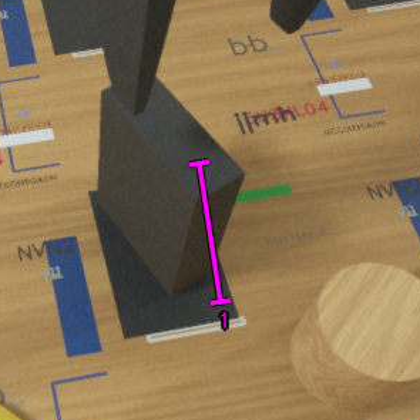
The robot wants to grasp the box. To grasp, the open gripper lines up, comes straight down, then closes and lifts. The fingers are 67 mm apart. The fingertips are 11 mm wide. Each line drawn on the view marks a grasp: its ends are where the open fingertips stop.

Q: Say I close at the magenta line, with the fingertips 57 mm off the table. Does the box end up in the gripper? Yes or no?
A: No
